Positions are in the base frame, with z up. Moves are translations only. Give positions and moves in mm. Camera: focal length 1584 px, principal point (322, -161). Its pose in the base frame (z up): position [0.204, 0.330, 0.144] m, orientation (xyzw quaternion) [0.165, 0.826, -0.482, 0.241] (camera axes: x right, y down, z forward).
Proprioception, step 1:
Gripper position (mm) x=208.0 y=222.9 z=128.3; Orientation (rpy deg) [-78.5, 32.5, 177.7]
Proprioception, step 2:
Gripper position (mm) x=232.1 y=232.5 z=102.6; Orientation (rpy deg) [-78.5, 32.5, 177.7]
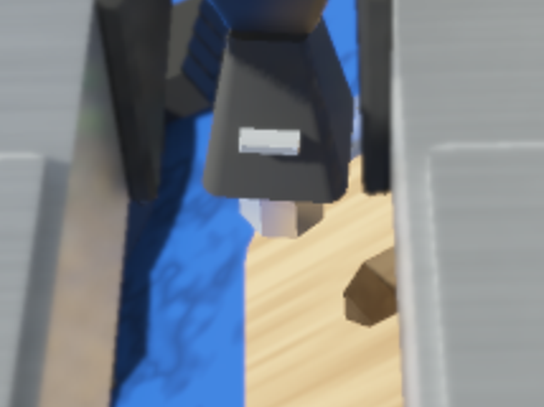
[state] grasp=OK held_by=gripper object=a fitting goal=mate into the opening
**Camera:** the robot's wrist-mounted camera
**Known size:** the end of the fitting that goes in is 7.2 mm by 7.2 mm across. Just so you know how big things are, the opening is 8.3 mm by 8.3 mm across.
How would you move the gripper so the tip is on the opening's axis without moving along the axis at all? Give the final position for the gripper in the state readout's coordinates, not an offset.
x=231.4 y=230.5 z=102.6

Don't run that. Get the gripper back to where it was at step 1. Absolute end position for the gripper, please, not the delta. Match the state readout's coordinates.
x=208.0 y=222.9 z=128.3
